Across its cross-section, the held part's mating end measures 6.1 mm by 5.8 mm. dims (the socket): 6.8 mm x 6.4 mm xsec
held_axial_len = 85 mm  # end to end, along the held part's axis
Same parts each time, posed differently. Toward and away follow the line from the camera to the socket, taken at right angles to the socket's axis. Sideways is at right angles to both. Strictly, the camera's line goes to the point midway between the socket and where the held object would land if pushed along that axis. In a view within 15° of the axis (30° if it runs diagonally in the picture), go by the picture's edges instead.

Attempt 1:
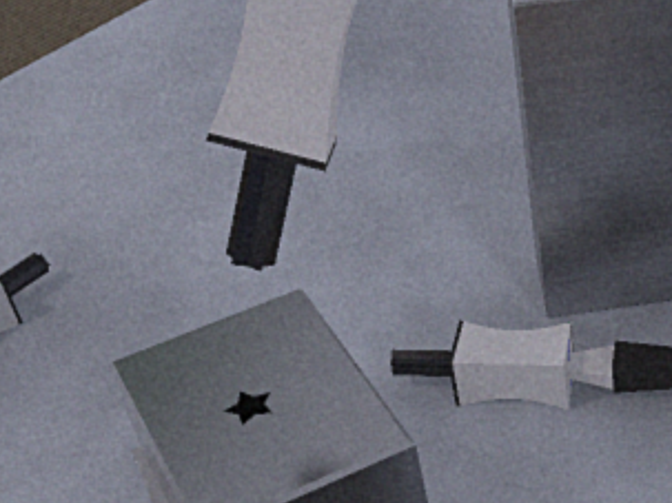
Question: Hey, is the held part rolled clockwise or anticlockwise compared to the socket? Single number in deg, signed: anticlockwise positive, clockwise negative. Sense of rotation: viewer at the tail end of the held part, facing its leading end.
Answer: -28.2

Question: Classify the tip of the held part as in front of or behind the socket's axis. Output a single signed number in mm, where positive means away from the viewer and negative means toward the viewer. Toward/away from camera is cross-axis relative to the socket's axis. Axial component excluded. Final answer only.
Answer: 3.3

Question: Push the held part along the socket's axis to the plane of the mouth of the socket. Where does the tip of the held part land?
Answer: (282, 379)

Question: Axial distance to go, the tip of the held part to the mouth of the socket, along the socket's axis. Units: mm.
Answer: 19.7 mm

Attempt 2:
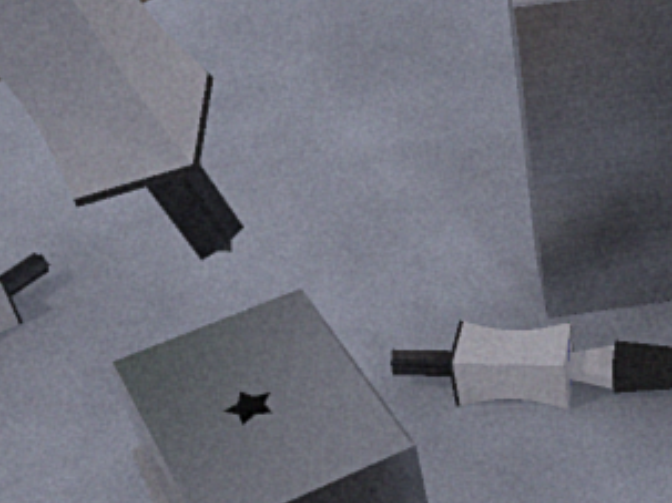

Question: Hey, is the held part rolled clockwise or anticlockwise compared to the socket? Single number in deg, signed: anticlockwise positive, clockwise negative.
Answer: -27.9

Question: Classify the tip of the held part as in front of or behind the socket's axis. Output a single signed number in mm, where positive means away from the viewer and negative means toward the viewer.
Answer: -6.1

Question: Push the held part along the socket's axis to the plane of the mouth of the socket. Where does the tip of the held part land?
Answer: (276, 431)

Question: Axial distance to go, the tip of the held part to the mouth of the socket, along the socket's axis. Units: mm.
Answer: 30.3 mm

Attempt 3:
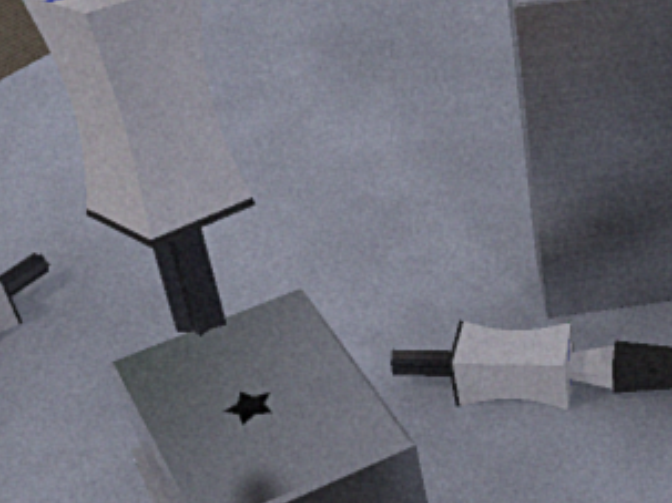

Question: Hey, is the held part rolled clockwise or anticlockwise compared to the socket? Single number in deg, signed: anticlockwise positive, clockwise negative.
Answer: 15.2

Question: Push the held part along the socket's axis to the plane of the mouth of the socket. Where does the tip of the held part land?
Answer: (231, 411)

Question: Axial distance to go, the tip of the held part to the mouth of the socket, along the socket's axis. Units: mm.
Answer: 14.7 mm

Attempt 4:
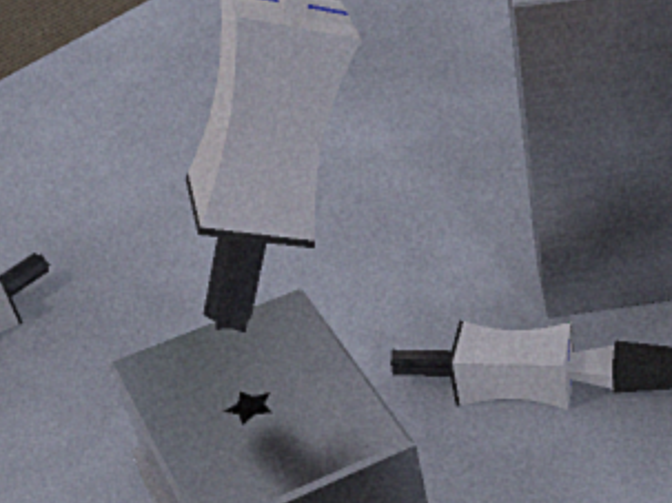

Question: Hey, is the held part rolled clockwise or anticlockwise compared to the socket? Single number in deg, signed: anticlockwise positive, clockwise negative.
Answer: -12.8

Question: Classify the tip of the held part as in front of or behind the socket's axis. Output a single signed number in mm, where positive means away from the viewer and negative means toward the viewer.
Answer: 4.4

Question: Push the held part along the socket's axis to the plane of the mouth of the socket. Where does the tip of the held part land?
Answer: (247, 384)

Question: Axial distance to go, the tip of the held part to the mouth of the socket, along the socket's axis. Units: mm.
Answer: 10.9 mm

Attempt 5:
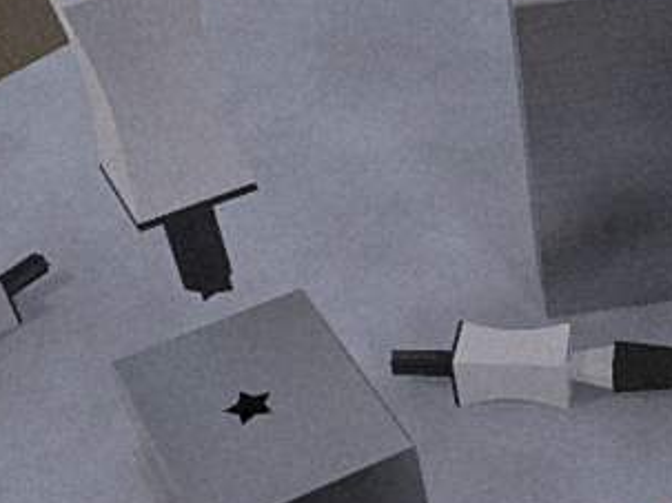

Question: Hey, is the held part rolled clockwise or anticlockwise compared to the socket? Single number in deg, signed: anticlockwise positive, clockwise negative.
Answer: 0.0

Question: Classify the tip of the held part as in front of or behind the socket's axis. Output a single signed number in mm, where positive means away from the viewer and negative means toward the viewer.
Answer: 0.0

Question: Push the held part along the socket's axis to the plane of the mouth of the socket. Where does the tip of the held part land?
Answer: (249, 406)

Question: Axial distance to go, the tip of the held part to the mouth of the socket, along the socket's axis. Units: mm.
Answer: 20.1 mm

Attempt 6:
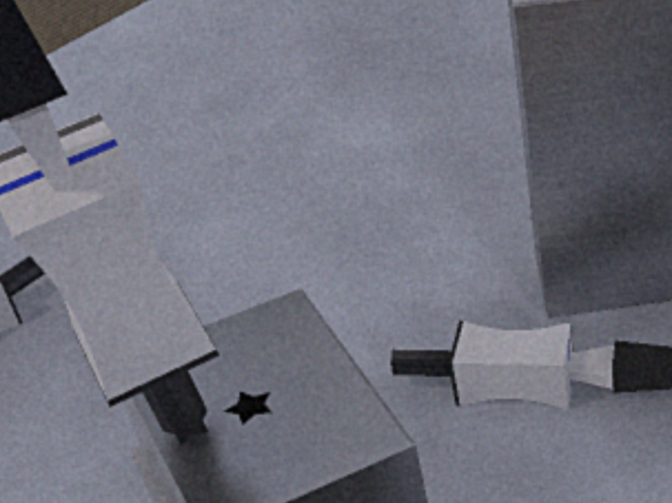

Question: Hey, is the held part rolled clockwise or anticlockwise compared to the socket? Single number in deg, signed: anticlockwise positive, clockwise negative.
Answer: -0.9

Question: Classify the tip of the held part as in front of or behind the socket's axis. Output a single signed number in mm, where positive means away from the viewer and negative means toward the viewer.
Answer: -1.1

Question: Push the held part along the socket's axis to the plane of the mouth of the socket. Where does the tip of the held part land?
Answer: (190, 431)

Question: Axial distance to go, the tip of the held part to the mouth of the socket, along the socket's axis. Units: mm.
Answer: 0.8 mm

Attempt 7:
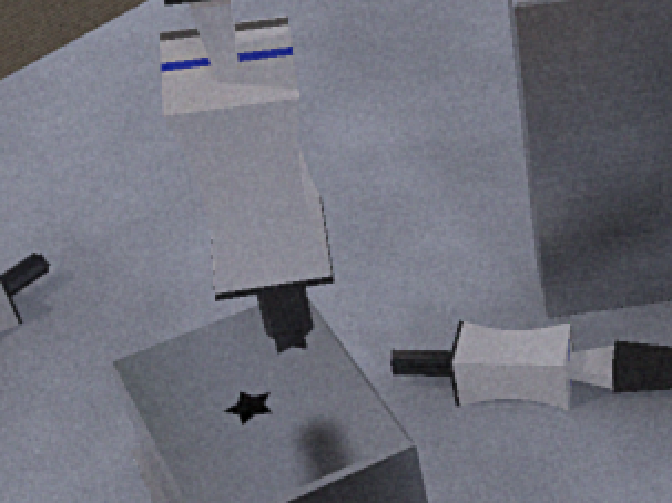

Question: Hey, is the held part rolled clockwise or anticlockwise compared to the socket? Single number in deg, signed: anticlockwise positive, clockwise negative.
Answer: -18.1

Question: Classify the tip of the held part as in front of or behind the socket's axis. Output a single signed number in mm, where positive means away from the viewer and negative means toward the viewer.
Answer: 1.1

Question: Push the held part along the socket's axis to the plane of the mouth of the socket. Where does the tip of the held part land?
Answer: (304, 385)

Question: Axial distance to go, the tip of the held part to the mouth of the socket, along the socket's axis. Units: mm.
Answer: 8.4 mm

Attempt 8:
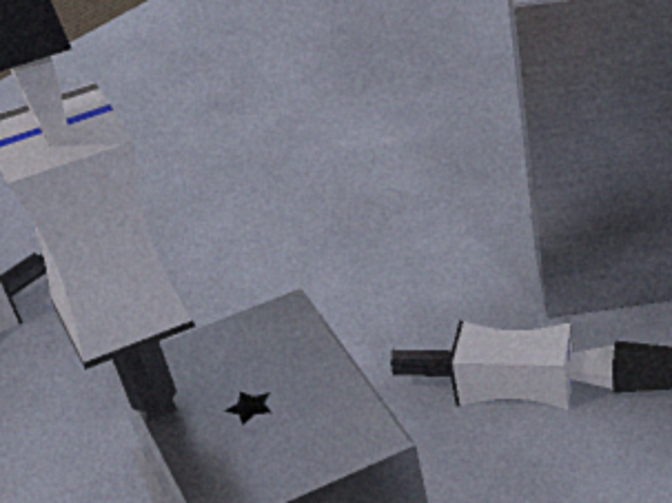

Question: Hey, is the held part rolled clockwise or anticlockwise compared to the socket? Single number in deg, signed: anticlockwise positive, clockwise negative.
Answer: 0.0

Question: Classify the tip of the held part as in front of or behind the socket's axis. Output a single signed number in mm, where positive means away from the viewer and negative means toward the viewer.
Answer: 4.9

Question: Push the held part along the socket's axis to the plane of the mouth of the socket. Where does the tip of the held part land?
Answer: (159, 410)

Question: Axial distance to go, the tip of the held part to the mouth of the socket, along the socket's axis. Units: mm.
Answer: 0.8 mm
